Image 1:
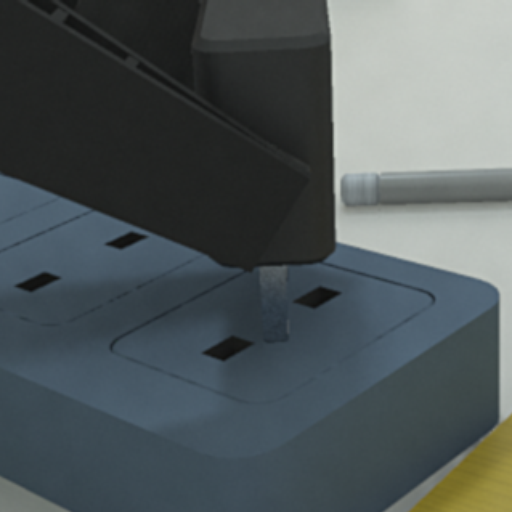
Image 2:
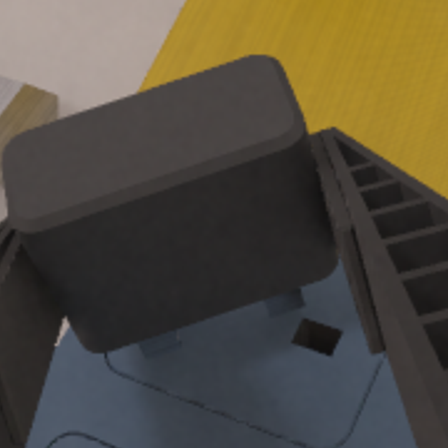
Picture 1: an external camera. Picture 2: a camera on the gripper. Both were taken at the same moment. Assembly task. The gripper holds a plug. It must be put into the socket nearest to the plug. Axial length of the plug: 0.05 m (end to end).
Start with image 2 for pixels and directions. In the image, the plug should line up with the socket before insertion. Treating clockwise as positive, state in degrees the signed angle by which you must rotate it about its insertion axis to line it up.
+41°

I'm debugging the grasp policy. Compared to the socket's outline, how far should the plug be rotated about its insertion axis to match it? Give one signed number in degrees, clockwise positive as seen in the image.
41°

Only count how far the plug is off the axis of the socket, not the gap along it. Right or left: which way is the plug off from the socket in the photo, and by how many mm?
Left, 5.9 mm

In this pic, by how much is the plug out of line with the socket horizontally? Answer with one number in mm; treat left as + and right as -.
+5.9 mm

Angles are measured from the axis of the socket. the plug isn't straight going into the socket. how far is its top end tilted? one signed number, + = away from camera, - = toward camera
+2°

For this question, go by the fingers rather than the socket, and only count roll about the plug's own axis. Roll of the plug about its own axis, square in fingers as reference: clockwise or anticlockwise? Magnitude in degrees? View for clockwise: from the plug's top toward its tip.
Anticlockwise, 5°
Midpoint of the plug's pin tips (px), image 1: [276, 304]
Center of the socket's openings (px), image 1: [274, 322]
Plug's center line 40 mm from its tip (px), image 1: [265, 68]
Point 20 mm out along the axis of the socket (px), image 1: [264, 207]
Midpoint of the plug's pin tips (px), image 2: [223, 325]
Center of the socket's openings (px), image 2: [258, 316]
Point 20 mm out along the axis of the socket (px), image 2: [234, 251]
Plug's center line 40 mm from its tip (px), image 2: [164, 178]
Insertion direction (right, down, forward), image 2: [0.22, 0.65, 0.72]
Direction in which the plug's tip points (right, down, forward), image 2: [0.23, 0.68, 0.70]
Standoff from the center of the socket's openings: 0.2 mm
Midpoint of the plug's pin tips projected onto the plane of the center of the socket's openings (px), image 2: [224, 326]
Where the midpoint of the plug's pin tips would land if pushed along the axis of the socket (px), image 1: [276, 306]
